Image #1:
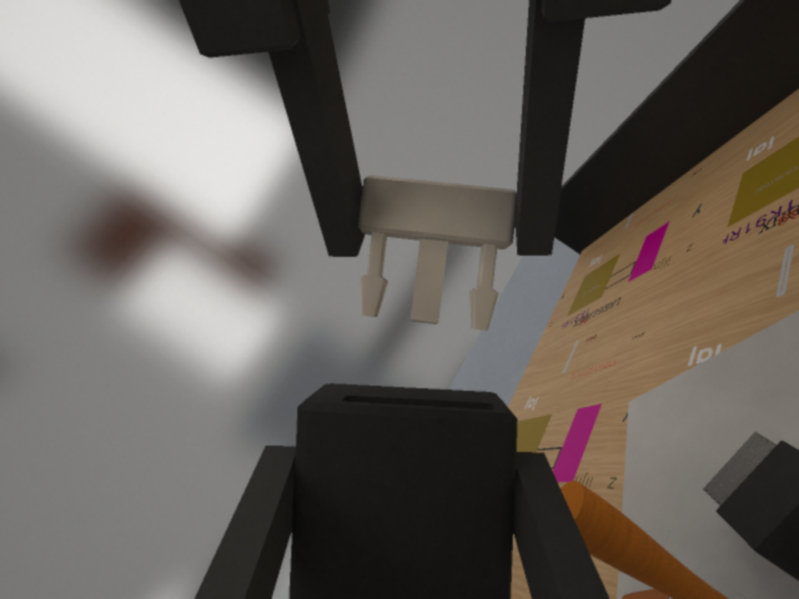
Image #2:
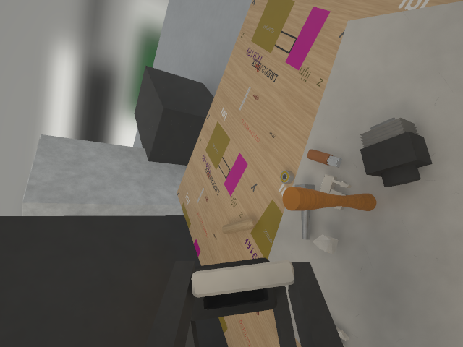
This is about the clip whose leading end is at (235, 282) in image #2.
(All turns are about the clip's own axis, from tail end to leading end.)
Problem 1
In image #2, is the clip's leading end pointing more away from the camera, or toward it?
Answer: Away
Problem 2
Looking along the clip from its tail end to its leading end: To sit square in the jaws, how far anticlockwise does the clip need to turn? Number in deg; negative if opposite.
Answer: -8
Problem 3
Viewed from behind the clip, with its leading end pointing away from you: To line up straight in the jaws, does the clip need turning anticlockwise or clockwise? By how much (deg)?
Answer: Clockwise, 8°
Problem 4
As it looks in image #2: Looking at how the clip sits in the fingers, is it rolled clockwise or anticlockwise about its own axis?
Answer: Anticlockwise
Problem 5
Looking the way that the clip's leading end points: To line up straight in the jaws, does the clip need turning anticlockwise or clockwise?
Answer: Clockwise
